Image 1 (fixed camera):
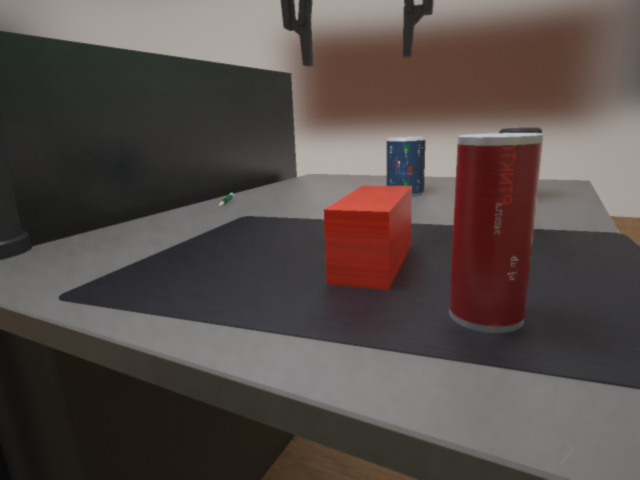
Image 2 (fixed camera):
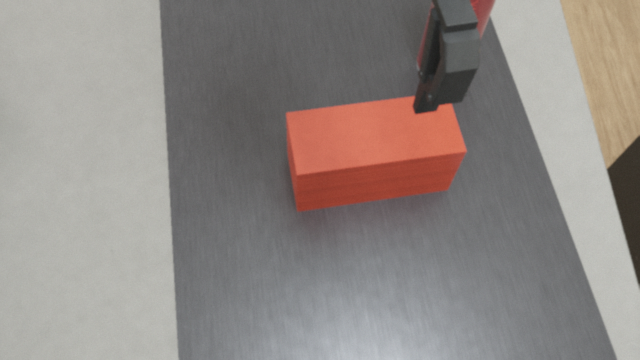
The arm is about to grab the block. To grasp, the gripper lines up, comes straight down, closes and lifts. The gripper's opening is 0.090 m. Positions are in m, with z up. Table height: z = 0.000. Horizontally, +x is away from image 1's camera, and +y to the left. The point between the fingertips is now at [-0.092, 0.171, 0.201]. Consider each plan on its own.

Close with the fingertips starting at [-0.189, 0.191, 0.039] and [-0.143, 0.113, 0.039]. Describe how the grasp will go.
It slips out as the fingers close.

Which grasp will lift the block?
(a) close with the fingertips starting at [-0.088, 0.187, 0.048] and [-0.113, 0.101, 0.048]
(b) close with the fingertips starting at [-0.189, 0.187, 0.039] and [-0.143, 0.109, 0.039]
(a)

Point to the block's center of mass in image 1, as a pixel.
[373, 230]

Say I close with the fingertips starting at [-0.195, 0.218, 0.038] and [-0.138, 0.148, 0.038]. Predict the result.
A finger hits the block on the way in.

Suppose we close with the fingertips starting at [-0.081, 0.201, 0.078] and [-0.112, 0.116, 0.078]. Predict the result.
The fingers miss it, and close on air.

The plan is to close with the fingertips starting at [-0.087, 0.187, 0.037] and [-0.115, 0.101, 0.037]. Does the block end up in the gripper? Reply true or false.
true
